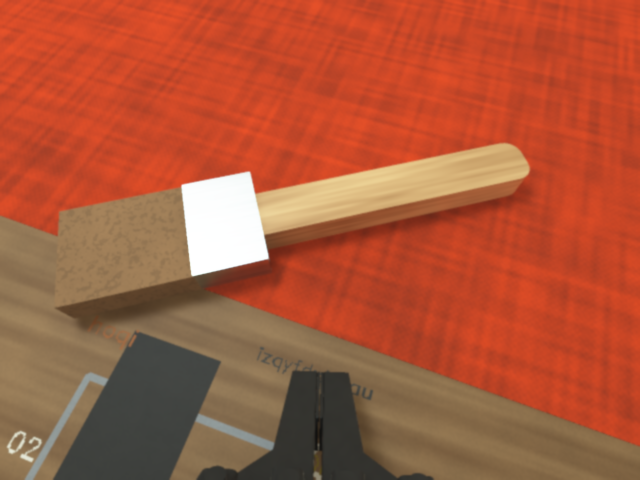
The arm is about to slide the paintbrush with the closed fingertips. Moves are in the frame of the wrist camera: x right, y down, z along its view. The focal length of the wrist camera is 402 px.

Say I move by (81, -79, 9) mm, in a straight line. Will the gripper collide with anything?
No.
